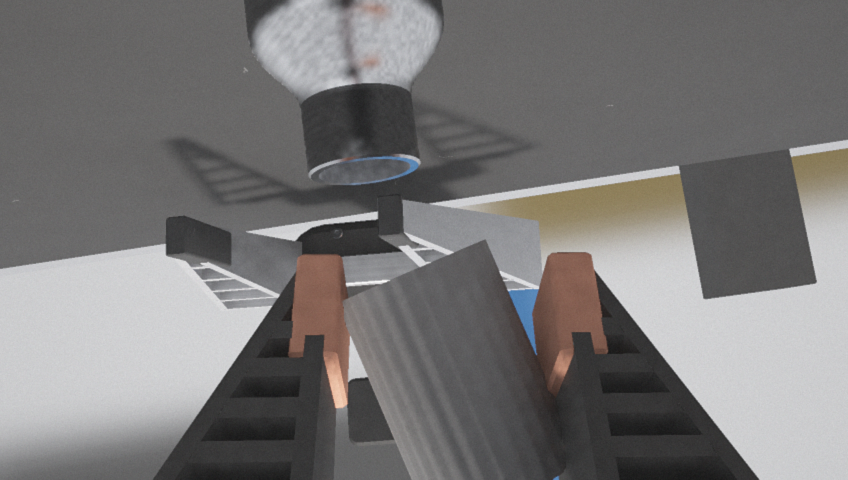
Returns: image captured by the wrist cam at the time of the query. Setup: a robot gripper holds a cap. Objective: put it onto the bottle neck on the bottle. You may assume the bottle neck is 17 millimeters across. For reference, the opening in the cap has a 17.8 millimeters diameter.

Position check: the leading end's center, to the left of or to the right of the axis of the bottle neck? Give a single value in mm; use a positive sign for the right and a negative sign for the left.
4.8

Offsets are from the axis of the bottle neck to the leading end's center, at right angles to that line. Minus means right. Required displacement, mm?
4.8 mm

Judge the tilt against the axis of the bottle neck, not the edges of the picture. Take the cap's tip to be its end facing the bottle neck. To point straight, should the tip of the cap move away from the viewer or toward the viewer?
away

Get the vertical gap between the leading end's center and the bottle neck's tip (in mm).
16.3 mm

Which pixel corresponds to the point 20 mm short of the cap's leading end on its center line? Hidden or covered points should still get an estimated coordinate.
(468, 402)

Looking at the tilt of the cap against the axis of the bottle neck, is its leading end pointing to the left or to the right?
left

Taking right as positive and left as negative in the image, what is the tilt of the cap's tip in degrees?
-16°

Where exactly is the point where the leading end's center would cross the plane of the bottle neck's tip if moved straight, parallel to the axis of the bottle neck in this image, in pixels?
(396, 159)

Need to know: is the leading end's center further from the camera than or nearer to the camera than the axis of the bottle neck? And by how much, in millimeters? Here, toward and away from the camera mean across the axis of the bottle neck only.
nearer, 5.2 mm

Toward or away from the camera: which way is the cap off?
Toward the camera

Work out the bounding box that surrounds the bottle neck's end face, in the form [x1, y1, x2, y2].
[308, 156, 420, 185]

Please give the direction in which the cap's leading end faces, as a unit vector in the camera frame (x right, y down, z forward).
[-0.40, -0.92, 0.04]

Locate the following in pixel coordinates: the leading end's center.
(411, 271)

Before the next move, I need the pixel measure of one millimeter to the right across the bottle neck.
6.7

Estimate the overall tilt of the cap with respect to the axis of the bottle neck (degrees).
17 degrees

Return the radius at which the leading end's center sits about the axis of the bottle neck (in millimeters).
7.1 mm
